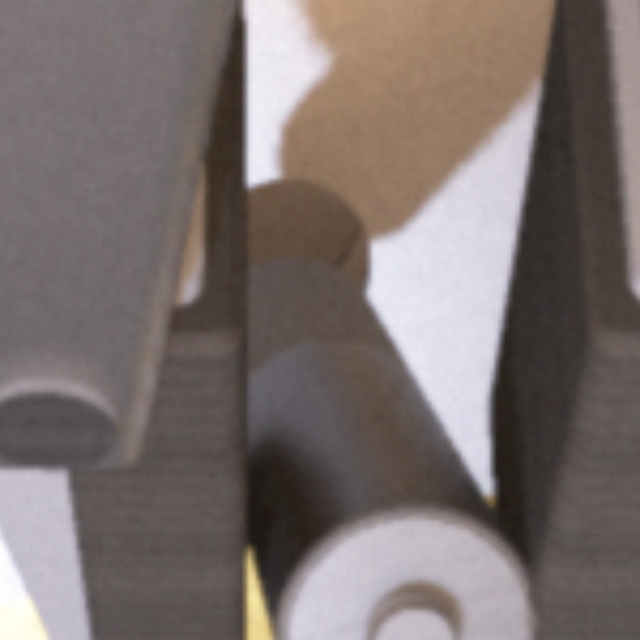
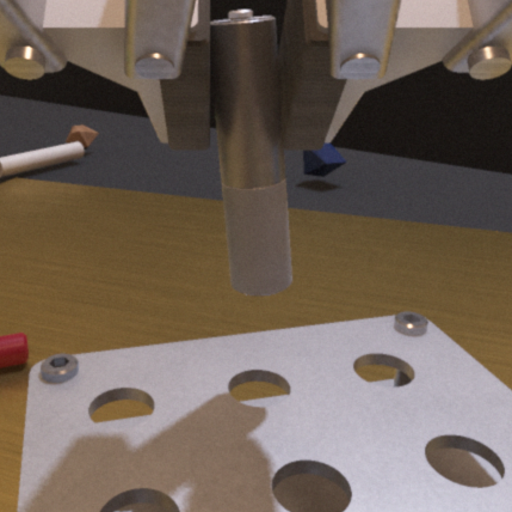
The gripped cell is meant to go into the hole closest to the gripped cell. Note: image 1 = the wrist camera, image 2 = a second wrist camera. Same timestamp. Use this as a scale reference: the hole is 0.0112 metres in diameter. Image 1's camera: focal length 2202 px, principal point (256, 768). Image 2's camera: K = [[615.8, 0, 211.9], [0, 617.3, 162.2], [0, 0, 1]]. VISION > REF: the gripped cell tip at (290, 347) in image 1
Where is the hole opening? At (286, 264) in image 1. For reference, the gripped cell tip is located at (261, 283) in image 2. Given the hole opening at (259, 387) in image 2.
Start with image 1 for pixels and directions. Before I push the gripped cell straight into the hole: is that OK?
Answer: No. Swing the gripped cell's tail end 5 degrees left, pivoting on its tip. Then guide it straight in.
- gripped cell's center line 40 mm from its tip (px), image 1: (394, 597)
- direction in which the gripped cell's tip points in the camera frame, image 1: [-0.09, -0.43, 0.90]
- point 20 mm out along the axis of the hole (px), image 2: (261, 283)
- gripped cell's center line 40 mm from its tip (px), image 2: (242, 45)
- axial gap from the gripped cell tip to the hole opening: 20.1 mm
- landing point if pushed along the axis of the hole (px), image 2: (259, 387)
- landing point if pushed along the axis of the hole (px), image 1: (286, 266)

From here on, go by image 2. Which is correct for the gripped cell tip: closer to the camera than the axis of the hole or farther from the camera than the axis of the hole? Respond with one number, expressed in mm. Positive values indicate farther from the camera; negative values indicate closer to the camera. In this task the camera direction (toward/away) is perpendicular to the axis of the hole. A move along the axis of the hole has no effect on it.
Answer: 0.1
